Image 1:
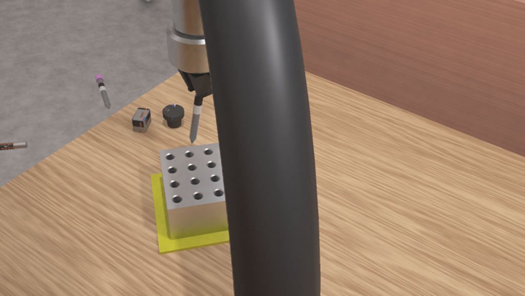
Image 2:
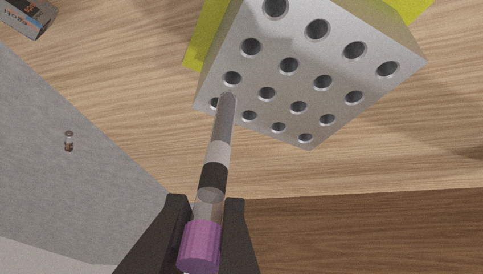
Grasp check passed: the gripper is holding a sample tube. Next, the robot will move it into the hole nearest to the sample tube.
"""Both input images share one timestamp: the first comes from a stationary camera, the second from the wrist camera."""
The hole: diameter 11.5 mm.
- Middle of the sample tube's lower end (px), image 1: (192, 143)
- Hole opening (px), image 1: (189, 154)
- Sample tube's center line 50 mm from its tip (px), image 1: (196, 112)
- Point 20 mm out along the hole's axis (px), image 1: (188, 143)
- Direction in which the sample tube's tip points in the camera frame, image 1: [-0.21, 0.80, 0.56]
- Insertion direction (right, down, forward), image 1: [-0.06, 0.74, 0.67]
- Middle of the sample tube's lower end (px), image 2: (229, 91)
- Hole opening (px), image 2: (232, 79)
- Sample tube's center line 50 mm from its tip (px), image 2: (219, 148)
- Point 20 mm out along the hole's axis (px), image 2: (229, 100)
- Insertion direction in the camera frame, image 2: [0.07, -0.79, 0.61]
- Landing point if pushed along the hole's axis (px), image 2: (232, 72)
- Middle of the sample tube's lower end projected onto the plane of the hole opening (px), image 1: (192, 152)
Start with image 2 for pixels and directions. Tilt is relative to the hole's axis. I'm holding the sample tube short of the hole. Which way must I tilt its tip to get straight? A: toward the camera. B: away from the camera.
A
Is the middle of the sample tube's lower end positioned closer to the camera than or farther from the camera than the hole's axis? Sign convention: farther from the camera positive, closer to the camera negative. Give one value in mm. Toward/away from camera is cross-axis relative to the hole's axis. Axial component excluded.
-5.3
